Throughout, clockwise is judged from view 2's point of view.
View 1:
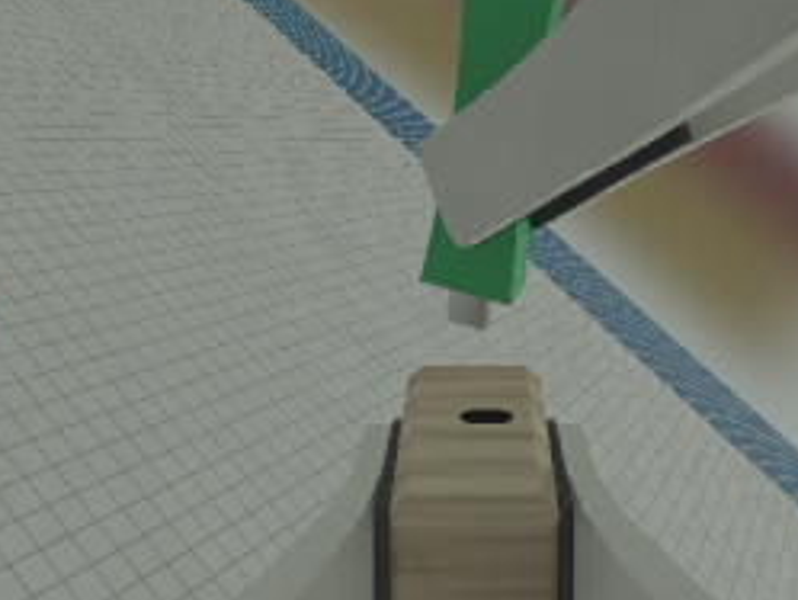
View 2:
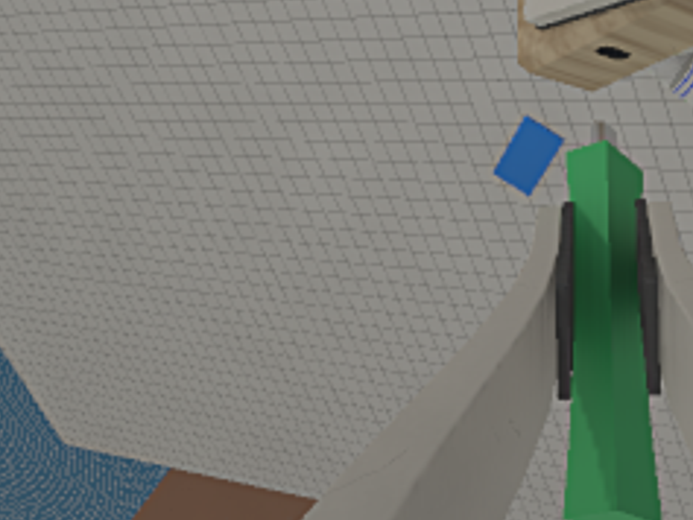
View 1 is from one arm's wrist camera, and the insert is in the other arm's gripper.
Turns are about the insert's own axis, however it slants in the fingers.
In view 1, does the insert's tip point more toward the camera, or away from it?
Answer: Away

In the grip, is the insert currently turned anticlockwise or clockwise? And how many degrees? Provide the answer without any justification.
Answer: 28 degrees anticlockwise
